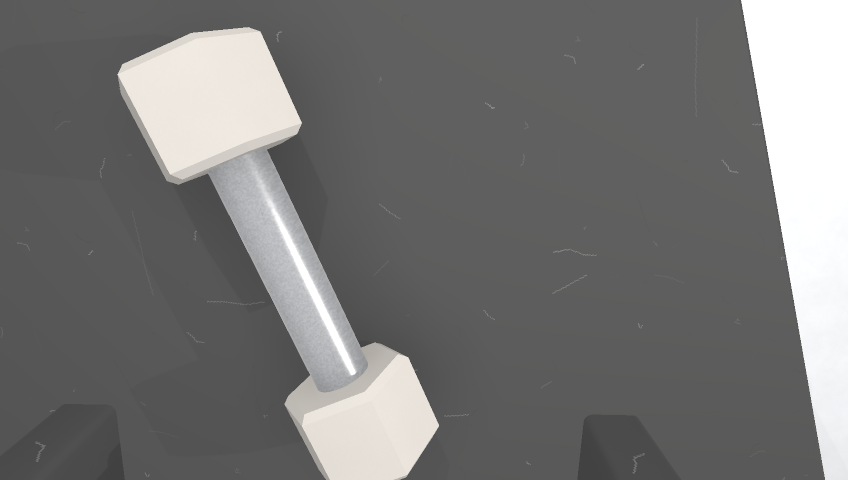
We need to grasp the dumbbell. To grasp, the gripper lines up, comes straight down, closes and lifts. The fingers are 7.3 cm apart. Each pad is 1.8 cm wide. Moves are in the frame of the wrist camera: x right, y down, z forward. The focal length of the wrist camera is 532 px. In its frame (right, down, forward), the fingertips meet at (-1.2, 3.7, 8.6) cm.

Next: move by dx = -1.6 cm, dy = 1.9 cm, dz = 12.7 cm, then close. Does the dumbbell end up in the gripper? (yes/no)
no

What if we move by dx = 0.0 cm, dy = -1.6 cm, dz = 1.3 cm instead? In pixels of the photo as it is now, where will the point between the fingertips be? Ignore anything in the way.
(361, 350)

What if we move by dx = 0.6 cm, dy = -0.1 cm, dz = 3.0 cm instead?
(399, 404)
